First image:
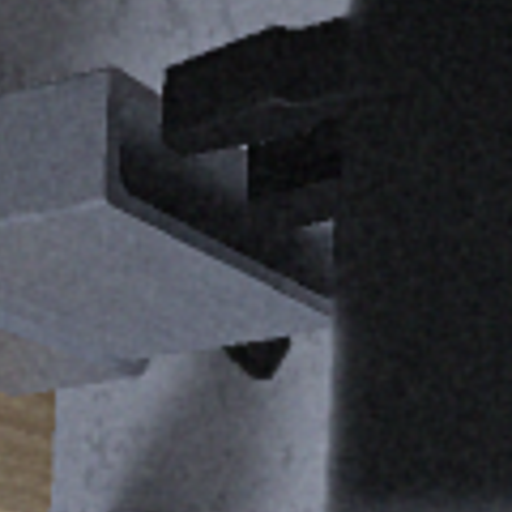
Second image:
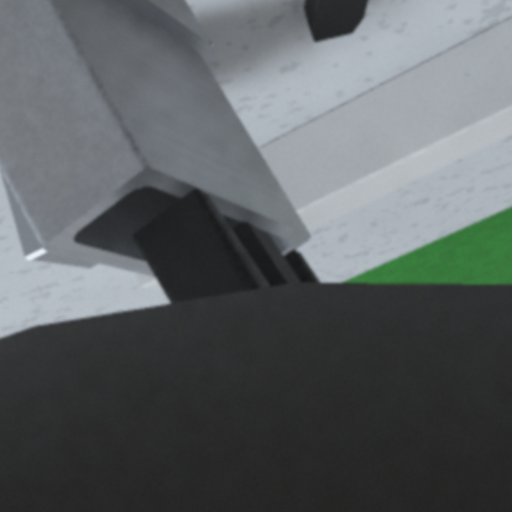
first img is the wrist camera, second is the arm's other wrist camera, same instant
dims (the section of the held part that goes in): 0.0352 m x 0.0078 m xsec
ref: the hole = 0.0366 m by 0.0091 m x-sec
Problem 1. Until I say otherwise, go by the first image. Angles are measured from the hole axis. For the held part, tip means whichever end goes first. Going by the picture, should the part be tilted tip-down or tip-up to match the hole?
tip-up
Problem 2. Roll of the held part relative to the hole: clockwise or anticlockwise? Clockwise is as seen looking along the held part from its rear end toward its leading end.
Clockwise
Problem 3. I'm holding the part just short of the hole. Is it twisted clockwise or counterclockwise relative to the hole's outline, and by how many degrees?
Clockwise, 5 degrees.
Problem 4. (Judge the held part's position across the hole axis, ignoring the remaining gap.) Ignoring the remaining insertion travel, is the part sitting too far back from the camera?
Yes.
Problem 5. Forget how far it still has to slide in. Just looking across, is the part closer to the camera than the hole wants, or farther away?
farther away
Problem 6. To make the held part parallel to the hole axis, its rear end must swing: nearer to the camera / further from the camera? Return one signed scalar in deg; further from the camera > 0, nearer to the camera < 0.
-1
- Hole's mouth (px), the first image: [244, 210]
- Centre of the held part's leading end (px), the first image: [265, 180]
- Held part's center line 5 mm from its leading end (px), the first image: [309, 169]
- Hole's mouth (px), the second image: [196, 242]
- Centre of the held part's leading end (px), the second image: [227, 246]
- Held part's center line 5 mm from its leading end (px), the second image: [251, 284]
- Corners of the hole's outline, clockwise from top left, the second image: [65, 240], [141, 182], [295, 243], [237, 285]
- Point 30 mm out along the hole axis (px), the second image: [338, 486]
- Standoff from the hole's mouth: 2 mm
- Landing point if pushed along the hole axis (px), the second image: [215, 227]
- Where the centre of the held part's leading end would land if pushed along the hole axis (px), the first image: [244, 184]
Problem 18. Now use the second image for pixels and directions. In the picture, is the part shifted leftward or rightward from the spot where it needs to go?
It's shifted rightward.
